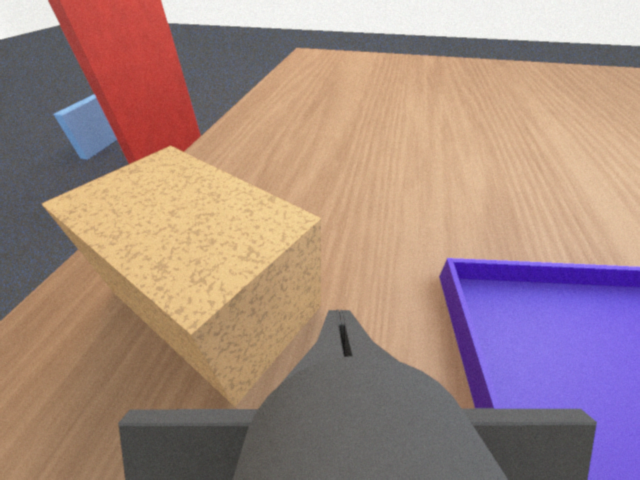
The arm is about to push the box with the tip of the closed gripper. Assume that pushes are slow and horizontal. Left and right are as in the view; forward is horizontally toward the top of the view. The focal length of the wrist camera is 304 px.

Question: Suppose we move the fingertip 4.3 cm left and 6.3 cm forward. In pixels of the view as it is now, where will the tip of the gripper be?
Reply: (270, 239)

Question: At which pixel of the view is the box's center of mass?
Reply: (199, 261)

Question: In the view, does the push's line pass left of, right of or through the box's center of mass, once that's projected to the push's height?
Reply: Right of it

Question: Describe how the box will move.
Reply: It slides, and turns counterclockwise by about 10° (seen from above).

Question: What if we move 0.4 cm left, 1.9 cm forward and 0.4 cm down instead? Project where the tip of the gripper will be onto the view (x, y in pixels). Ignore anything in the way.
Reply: (329, 298)

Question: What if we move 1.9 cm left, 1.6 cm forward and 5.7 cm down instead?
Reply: (307, 346)

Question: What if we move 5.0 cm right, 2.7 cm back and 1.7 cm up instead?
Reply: (464, 363)

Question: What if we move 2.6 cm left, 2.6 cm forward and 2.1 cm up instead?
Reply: (289, 261)
